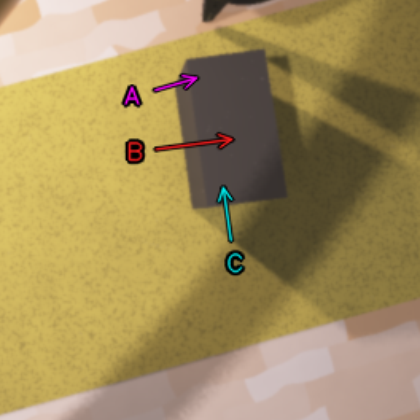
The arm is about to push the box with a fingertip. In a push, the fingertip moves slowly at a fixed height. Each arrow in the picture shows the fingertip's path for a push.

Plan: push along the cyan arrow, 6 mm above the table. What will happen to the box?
It slides along with almost no turn.
